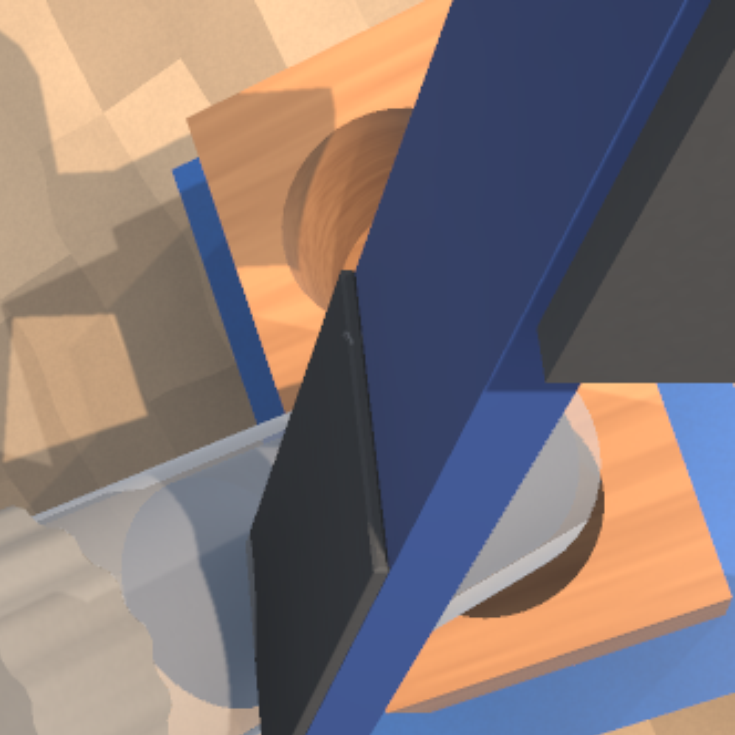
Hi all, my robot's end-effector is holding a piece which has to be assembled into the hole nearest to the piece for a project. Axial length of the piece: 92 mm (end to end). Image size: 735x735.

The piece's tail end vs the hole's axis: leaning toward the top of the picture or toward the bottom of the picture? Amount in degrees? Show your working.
Tip at [490, 458]
50 mm back along its center line: [222, 592]
If it were straight, that would be at [429, 380]
The difference has a component of 192.0 px toward the bottom of the picture
At about 11.48 px/mm, that's 192.0 / 11.48 = 16.7 mm
Its tail end leans asin(16.7 / 50) = 20° that way, so its tip points toward the top of the picture
Answer: Down, 20°
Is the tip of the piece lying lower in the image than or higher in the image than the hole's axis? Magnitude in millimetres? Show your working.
Tip at [490, 458], hole at [488, 509]
Gap along the axis ≈ 29.3 mm
Pushed straight in, it lands at [514, 489]
Its miss has a component of 19.5 px toward the top of the picture
Scale that way ≈ 8.03 px/mm
Offset = 19.5 / 8.03 = 2.4 mm
Answer: Higher, 2.4 mm
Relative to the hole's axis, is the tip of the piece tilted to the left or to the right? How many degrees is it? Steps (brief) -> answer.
Tip at [490, 458]
50 mm back along its center line: [222, 592]
If it were straight, that would be at [429, 380]
The difference has a component of 220.3 px to the left
At about 11.47 px/mm, that's 220.3 / 11.47 = 19.2 mm
Its tail end leans asin(19.2 / 50) = 23° that way, so its tip points to the right
Answer: Right, 23°
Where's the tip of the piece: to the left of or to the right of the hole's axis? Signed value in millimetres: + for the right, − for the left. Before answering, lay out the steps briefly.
Tip at [490, 458], hole at [488, 509]
Gap along the axis ≈ 29.3 mm
Pushed straight in, it lands at [514, 489]
Its miss has a component of 25.7 px to the right
Scale that way ≈ 8.34 px/mm
Offset = 25.7 / 8.34 = 3.1 mm
Answer: 3.1
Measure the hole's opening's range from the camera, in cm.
23.4 cm
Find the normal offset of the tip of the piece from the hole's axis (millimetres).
3.9 mm
